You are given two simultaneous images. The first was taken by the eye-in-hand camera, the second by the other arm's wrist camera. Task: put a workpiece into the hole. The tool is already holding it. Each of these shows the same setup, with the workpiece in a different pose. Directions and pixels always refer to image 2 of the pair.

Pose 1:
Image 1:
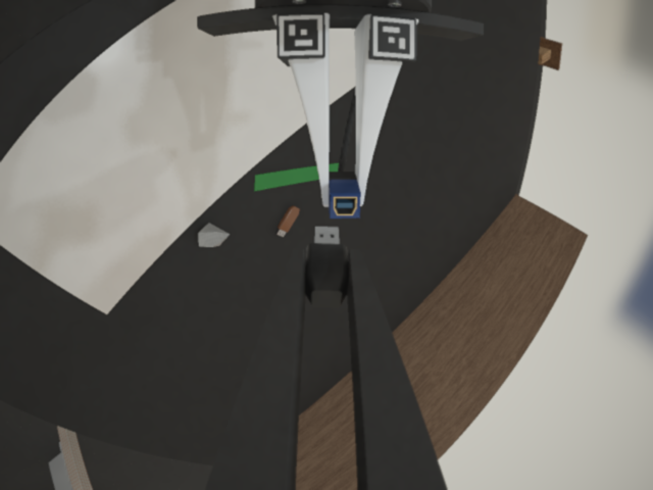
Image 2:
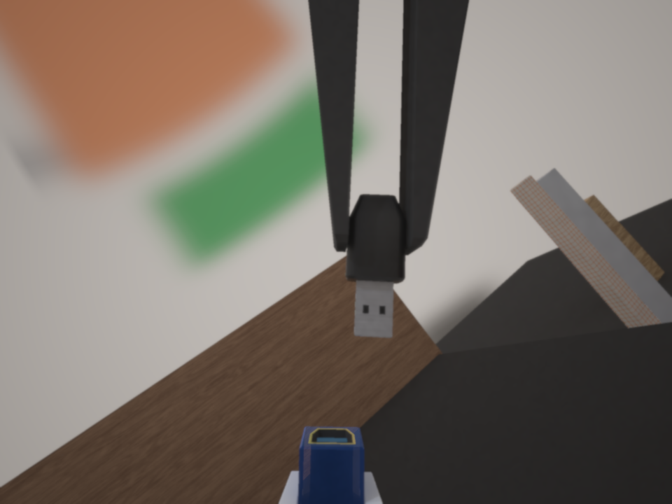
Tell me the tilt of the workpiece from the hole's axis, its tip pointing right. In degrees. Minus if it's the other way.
-2.0

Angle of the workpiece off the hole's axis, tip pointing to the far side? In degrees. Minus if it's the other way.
-0.1

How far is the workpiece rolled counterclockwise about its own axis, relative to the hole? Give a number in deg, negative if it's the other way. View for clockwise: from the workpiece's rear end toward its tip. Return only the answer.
-2.8

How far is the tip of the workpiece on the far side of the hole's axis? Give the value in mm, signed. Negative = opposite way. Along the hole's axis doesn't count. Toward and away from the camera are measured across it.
-0.1

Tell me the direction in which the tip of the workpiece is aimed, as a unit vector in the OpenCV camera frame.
[-0.05, 0.99, -0.15]

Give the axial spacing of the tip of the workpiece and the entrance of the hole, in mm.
21.1

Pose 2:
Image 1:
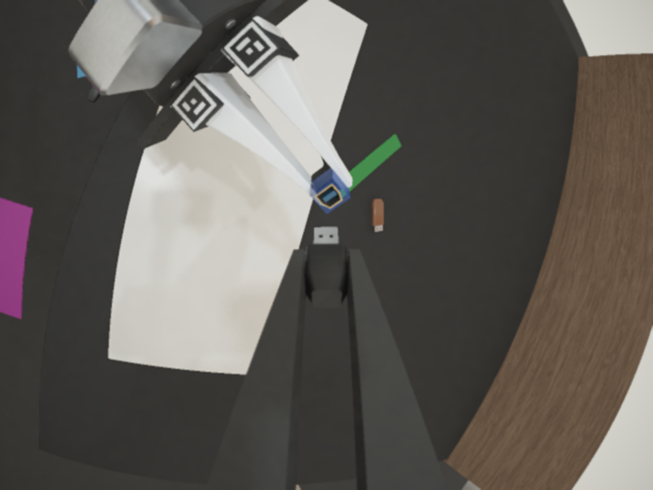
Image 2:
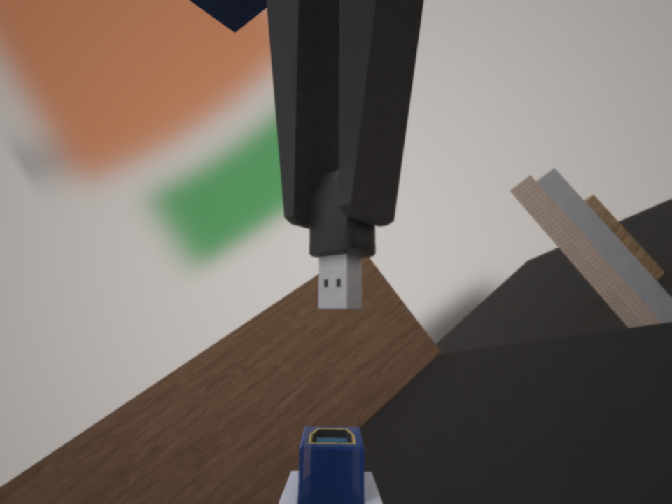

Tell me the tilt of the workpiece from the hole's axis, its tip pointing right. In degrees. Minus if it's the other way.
0.8

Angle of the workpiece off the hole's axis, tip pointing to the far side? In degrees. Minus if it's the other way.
0.0

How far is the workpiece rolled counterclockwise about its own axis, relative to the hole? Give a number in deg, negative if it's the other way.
-39.2

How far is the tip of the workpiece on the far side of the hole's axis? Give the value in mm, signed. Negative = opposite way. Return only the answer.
-0.1

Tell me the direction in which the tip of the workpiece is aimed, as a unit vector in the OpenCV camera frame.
[0.00, 0.99, -0.15]

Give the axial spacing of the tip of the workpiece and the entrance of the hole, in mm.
26.8

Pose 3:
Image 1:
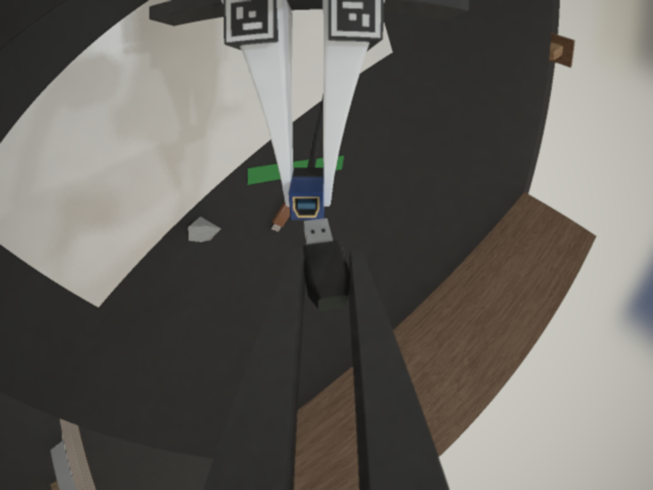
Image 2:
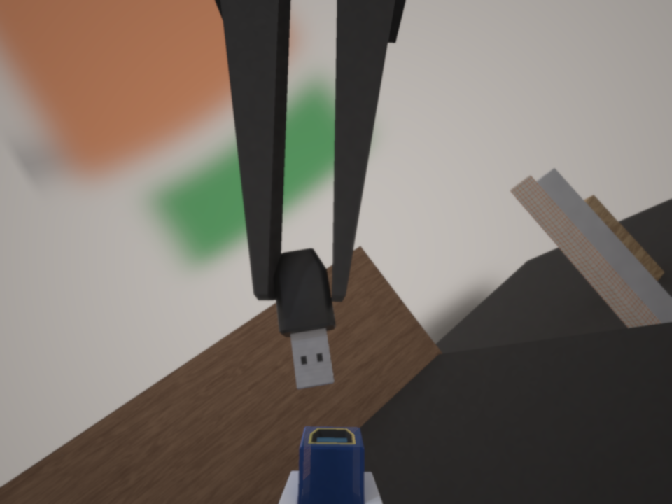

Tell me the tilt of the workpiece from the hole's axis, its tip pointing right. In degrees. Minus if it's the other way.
10.0

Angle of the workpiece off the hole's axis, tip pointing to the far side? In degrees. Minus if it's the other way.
-10.5

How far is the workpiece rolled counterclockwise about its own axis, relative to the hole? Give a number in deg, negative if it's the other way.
0.0

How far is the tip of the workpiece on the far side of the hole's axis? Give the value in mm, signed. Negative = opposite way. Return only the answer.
2.2

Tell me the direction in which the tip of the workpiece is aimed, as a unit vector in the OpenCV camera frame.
[0.16, 0.93, -0.32]

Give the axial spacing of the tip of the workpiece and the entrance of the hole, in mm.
9.8

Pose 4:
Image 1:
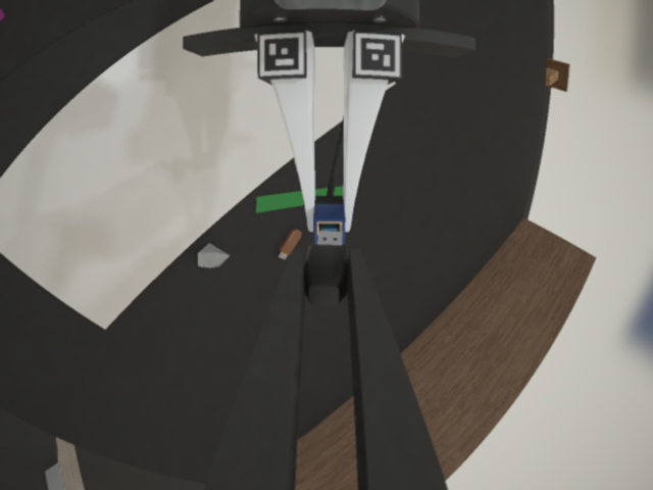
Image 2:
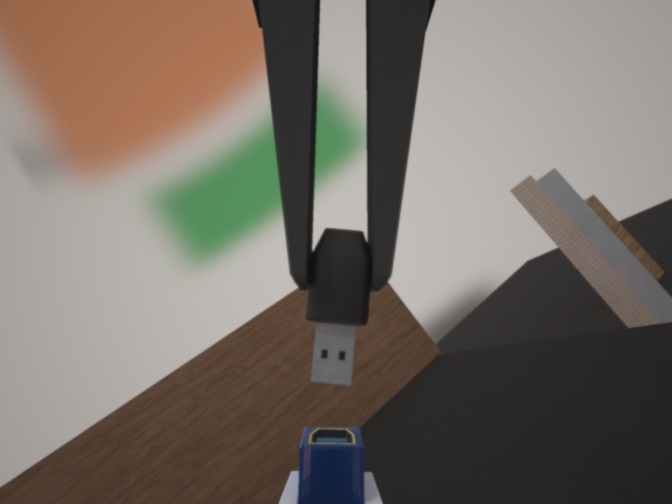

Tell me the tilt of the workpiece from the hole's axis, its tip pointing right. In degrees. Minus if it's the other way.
-4.2

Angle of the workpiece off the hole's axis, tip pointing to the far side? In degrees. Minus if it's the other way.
2.1

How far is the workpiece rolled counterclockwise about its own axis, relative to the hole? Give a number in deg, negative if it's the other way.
0.0

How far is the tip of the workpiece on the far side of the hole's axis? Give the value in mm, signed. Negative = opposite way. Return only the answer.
-3.8

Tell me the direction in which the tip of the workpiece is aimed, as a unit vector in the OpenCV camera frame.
[-0.09, 0.99, -0.11]

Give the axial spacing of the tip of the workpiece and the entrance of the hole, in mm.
12.3

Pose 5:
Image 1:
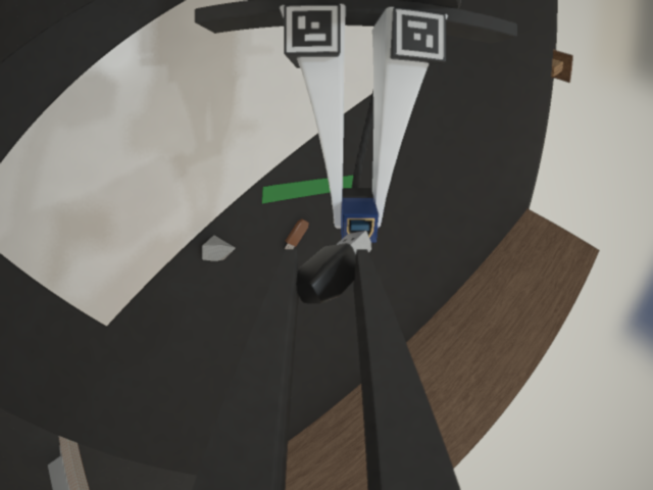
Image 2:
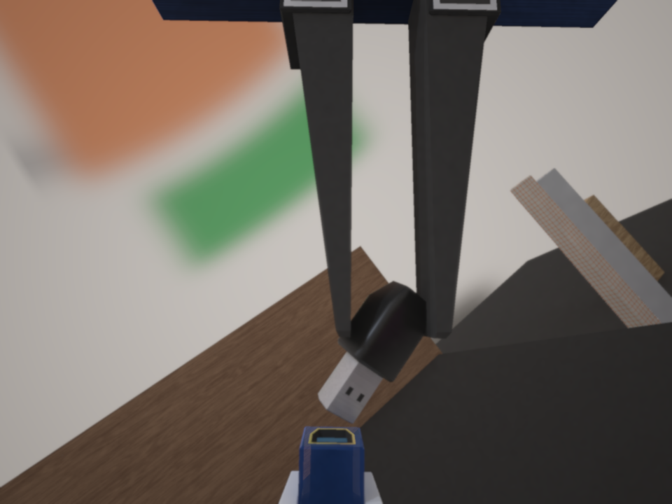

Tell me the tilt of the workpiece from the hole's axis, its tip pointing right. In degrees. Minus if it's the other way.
-34.7

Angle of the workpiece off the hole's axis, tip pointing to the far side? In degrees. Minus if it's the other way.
-1.2

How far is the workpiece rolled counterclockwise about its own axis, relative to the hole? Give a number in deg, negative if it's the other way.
30.0

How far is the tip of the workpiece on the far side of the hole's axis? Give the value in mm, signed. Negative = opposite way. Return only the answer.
1.8

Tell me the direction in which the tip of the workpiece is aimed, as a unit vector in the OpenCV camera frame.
[-0.58, 0.80, -0.14]

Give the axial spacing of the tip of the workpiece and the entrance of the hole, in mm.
5.1
